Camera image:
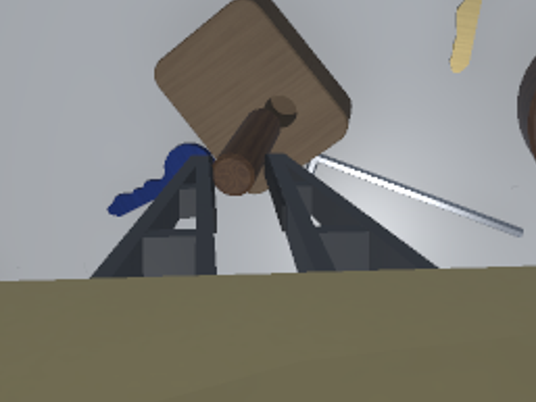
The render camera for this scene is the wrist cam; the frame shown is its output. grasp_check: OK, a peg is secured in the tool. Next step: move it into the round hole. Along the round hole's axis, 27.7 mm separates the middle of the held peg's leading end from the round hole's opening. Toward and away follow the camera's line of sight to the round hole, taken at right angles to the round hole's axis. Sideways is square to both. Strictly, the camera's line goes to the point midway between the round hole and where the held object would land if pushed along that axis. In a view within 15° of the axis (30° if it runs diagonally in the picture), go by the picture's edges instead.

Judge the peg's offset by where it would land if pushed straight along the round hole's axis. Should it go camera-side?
No.
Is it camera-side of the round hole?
Yes.
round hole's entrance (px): [280, 111]
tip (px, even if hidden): [263, 125]
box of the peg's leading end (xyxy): [248, 110, 278, 140]
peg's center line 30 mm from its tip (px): [236, 168]
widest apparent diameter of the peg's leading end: 31 px
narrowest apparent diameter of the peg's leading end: 28 px
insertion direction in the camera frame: [0.24, -0.20, 0.95]
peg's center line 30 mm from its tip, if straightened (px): [237, 168]
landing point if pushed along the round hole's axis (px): [280, 97]
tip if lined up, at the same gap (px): [262, 142]
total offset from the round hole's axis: 4.7 mm
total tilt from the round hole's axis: 0°
